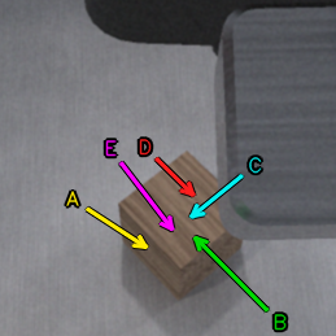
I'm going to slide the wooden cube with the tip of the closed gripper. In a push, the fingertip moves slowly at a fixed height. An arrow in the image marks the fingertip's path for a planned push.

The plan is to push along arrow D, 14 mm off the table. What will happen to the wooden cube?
It slides, and turns clockwise by about 25° (seen from above).
